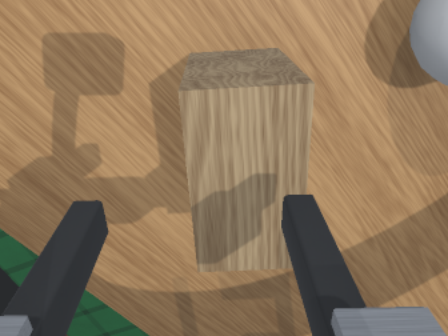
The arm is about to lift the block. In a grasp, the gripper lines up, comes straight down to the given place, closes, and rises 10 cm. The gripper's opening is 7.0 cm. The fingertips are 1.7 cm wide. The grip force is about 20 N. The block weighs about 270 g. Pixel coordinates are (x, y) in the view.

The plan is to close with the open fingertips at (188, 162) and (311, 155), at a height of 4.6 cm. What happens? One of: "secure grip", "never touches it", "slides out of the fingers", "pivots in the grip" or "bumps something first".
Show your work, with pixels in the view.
Way in: clear.
The fingers overlap it by 3.1 cm from their tips.
Width at the pads: 5.6 cm
Once gripped, the pads press on it head-on.
Weight: about 270 g
Center of mass: (240, 151), 0.1 cm horizontally from the middle of where it's gripped
The pads can hold that.
Answer: secure grip
